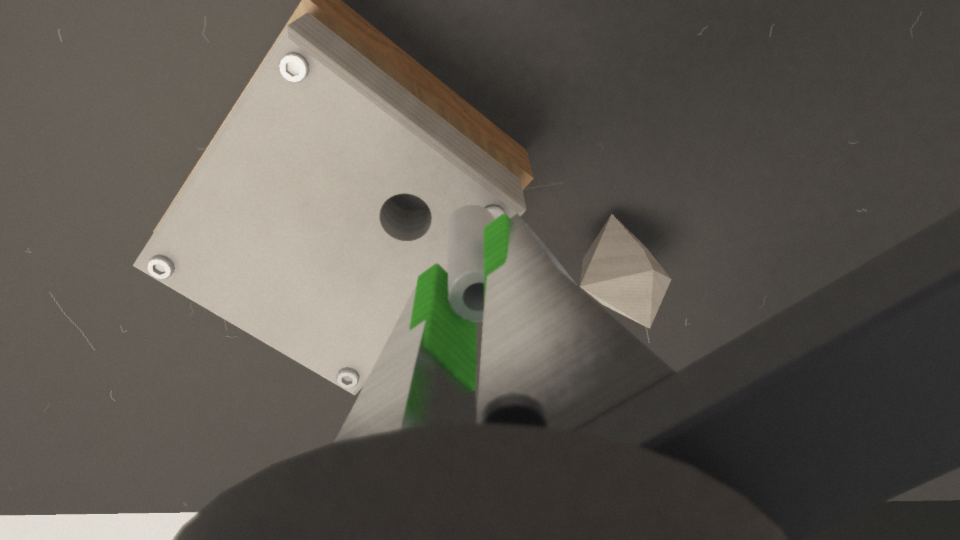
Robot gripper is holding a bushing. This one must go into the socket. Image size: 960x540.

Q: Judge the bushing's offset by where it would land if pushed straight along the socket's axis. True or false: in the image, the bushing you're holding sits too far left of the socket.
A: False
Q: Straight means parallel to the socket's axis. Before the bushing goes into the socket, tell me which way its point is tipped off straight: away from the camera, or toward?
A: Away
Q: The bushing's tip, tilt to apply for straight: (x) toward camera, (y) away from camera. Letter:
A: x
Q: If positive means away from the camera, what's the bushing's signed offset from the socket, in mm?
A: -6 mm
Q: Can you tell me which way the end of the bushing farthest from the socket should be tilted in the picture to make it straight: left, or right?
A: Left
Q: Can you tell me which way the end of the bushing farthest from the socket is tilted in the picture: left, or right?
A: Right
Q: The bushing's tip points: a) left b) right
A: a
